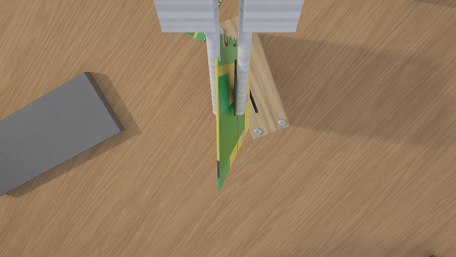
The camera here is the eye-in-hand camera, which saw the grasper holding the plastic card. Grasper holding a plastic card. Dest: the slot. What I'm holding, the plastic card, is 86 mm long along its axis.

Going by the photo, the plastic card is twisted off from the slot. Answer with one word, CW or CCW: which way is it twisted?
CW
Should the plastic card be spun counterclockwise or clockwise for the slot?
Counterclockwise
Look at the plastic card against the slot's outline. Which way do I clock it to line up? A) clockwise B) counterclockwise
B
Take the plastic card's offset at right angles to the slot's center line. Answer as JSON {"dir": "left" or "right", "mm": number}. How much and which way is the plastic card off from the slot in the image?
{"dir": "right", "mm": 2.1}
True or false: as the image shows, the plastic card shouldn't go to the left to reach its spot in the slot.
False
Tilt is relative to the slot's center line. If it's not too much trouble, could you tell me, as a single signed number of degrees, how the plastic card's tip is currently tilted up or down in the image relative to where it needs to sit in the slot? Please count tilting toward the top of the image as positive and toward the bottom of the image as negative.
+4°
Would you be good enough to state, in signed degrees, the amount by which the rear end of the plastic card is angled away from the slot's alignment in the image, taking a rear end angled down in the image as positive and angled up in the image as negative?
+4°
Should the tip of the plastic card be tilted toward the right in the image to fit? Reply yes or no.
no
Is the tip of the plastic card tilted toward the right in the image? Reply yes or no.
yes
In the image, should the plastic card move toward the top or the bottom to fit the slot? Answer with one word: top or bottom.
top
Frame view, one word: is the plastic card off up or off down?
down
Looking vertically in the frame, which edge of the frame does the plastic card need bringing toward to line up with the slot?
The top edge
